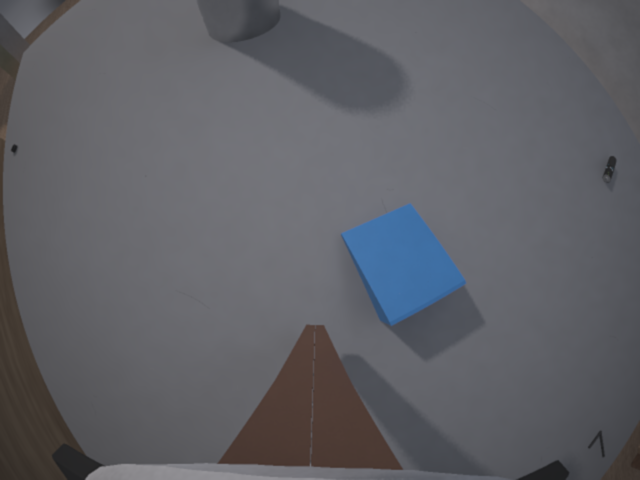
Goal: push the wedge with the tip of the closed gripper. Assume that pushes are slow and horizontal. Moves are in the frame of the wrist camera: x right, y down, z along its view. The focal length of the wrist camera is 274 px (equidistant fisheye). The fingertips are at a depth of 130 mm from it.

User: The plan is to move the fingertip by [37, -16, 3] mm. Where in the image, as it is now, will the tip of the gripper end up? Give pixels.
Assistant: [388, 299]

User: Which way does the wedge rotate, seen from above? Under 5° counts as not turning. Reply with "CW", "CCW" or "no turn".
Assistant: CCW

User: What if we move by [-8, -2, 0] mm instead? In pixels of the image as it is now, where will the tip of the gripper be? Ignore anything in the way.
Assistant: [298, 329]
